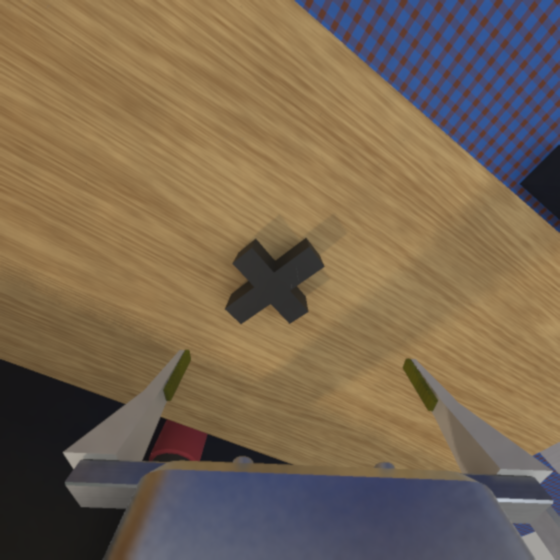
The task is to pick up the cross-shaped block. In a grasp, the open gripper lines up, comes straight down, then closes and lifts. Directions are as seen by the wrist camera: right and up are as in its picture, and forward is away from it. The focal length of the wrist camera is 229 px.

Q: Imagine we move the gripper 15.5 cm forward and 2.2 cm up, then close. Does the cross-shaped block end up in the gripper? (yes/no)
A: no

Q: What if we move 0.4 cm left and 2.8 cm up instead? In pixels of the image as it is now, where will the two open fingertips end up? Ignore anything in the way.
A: [182, 295] and [395, 304]

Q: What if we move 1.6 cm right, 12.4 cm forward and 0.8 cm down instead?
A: [253, 323] and [353, 326]

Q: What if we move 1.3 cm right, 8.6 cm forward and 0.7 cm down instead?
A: [245, 329] and [364, 334]

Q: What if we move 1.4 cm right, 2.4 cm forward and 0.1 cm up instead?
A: [230, 338] and [404, 345]

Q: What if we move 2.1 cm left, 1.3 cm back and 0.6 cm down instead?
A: [127, 378] and [370, 388]

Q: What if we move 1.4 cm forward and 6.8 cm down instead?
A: [201, 470] and [389, 477]

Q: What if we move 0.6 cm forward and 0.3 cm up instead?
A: [194, 345] and [396, 353]

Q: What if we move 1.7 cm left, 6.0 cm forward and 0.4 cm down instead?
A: [200, 332] and [337, 338]
